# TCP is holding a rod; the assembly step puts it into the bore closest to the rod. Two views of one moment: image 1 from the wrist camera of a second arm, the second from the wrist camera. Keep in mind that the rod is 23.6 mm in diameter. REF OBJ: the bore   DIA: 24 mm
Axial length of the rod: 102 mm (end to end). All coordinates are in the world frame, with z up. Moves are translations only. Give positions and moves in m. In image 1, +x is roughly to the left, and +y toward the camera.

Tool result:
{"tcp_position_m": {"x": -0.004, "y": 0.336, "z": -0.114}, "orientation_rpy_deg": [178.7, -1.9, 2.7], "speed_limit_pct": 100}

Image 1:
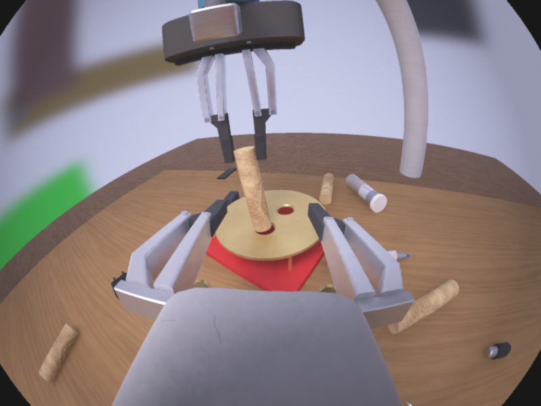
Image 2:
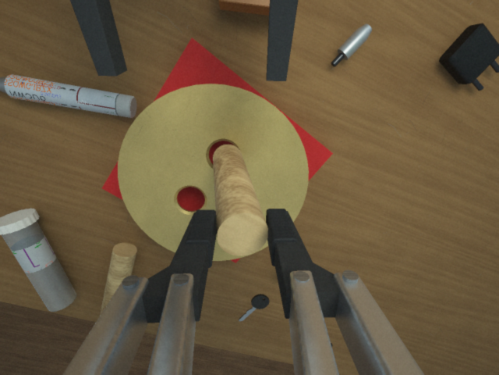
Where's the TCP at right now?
{"x": -0.004, "y": 0.336, "z": -0.114}
